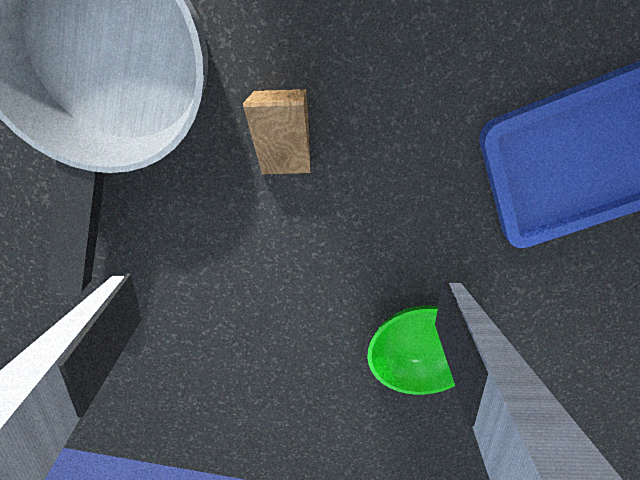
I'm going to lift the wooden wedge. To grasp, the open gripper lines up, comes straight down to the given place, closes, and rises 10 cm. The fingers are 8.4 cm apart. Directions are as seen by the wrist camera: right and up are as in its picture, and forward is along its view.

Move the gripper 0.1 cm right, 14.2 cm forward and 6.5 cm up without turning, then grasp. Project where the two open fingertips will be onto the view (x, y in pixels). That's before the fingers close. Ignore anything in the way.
[238, 159] and [375, 161]

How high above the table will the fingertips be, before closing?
1.6 cm

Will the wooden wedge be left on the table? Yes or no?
Yes

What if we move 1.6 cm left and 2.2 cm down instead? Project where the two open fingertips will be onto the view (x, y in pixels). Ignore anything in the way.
[80, 376] and [381, 382]

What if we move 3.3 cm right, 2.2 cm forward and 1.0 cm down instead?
[266, 319] and [520, 324]
